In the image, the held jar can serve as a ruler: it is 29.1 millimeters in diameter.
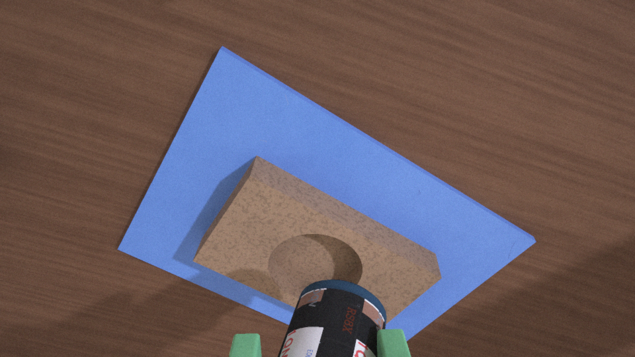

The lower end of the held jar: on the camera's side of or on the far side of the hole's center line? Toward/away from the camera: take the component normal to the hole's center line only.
Camera's side
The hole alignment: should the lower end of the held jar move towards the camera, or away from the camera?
Away
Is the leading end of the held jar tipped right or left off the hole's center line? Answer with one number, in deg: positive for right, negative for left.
+11
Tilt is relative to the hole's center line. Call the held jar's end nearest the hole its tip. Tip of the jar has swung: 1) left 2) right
2
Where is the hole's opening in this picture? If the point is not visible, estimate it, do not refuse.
(315, 269)
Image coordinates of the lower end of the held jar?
(343, 306)
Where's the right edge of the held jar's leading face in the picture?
(380, 314)
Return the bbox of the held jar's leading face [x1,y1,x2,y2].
[306, 279, 381, 330]
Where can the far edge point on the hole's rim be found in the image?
(314, 300)
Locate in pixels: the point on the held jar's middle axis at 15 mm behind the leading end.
(333, 345)
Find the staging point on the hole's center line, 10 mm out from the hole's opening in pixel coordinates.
(313, 288)
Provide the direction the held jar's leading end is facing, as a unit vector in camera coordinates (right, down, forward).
[0.25, -0.56, 0.79]
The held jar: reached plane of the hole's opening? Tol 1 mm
No
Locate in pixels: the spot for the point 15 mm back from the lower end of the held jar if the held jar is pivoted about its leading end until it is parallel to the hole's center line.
(342, 346)
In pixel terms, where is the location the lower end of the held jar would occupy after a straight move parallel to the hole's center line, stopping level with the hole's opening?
(343, 240)
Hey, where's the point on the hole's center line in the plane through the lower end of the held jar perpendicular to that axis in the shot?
(309, 335)
